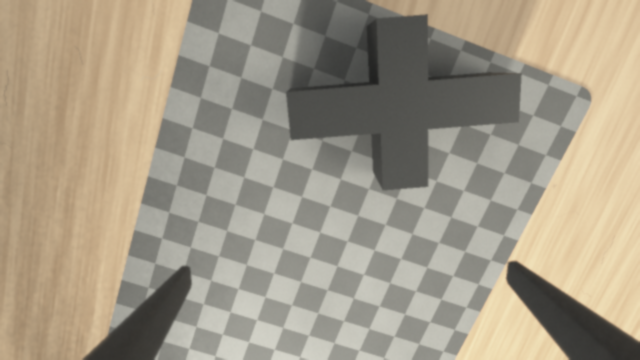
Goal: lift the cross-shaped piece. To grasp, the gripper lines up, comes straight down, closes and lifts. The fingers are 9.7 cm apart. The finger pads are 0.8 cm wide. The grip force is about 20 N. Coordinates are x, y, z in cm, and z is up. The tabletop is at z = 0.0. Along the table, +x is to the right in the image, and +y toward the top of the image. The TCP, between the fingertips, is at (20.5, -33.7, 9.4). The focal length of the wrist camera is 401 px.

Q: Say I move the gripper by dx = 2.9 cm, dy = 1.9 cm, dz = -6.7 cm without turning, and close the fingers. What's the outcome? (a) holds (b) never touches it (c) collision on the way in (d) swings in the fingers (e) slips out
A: a
